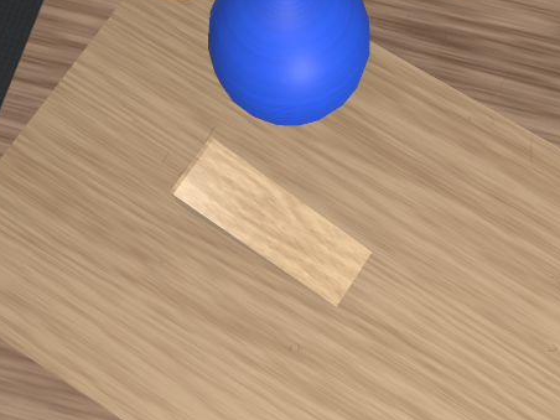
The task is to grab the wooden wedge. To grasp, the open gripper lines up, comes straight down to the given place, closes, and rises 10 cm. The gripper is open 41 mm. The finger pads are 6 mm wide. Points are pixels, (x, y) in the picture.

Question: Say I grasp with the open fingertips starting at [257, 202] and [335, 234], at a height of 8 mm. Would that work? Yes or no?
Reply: No
